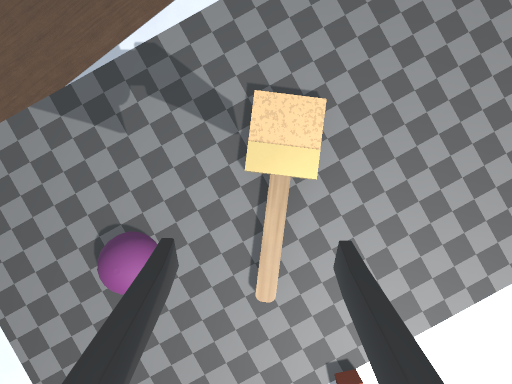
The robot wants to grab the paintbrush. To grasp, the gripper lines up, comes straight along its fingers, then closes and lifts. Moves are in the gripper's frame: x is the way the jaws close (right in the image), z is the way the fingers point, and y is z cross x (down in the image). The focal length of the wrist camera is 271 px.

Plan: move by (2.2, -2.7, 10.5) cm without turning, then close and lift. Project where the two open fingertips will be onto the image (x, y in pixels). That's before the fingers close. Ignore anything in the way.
(233, 134) and (336, 135)

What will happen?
The fingers miss it, and close on air.
